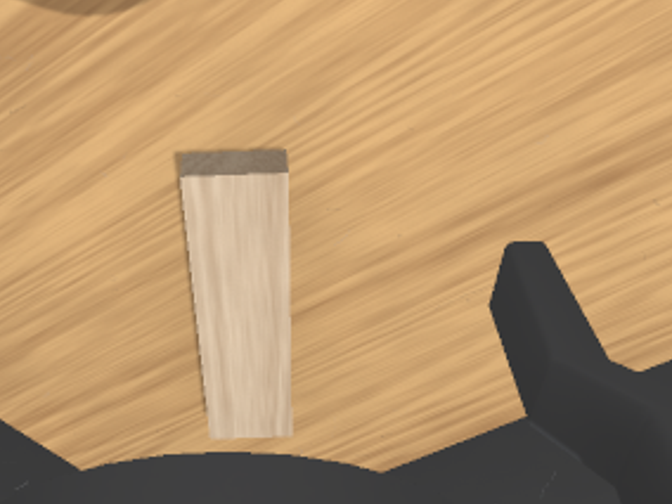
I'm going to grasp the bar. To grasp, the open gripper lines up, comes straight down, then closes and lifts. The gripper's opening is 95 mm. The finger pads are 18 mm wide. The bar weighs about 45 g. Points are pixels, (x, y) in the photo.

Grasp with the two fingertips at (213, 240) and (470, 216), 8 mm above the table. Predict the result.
A finger hits the bar on the way in.
